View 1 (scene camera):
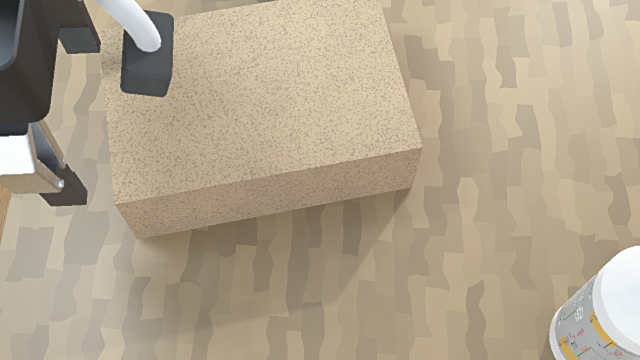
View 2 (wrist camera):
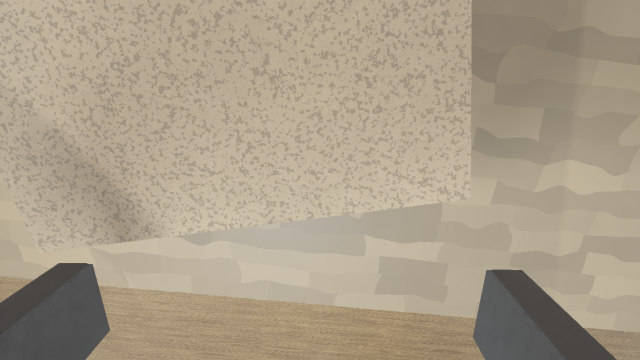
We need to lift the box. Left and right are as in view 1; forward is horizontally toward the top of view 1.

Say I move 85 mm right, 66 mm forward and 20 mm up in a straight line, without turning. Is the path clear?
Yes.
